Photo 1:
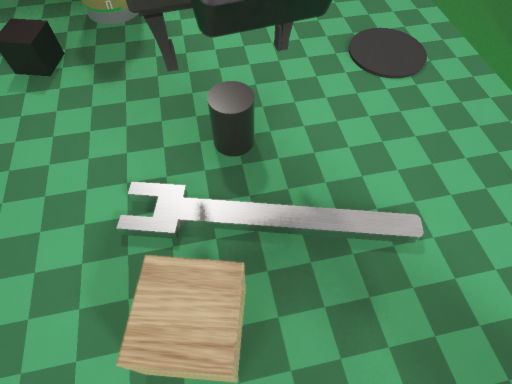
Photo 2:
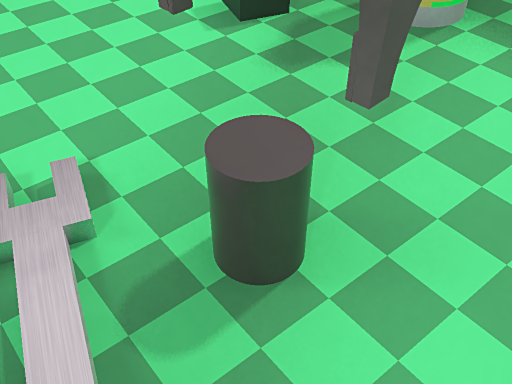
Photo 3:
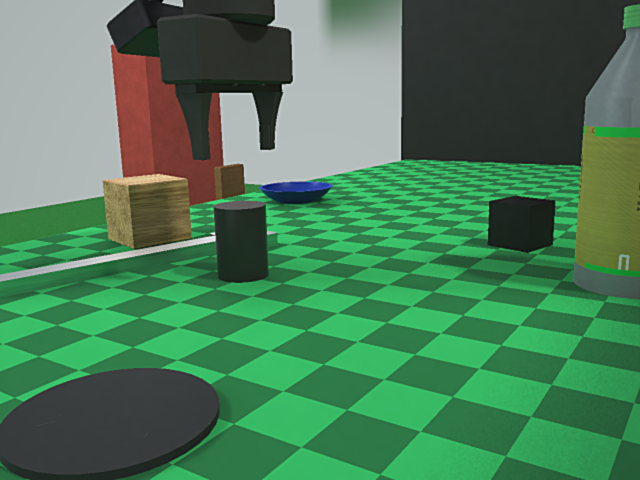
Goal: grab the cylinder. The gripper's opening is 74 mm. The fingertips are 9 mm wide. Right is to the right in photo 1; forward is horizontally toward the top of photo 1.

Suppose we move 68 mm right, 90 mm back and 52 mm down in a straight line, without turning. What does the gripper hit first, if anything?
Nothing
